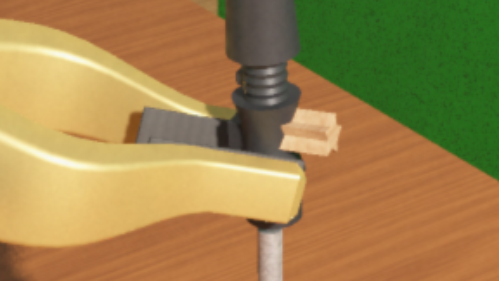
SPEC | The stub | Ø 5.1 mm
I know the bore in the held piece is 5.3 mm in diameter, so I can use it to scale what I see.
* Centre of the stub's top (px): [269, 228]
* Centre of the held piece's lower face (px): [274, 216]
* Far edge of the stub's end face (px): [269, 222]
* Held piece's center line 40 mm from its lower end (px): [262, 37]
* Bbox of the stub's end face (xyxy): [257, 222, 282, 234]
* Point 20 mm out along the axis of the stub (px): [268, 140]
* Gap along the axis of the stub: 2 mm
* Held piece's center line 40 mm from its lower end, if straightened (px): [272, 37]
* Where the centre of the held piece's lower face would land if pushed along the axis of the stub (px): [274, 225]
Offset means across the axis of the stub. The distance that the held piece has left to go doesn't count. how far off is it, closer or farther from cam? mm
farther, 1 mm
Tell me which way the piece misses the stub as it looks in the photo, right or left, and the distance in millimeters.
Right, 1 millimeter
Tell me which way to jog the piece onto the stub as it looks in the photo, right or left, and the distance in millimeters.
Left, 1 millimeter
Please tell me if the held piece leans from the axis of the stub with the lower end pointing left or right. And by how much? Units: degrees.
Right, 2.8 deg
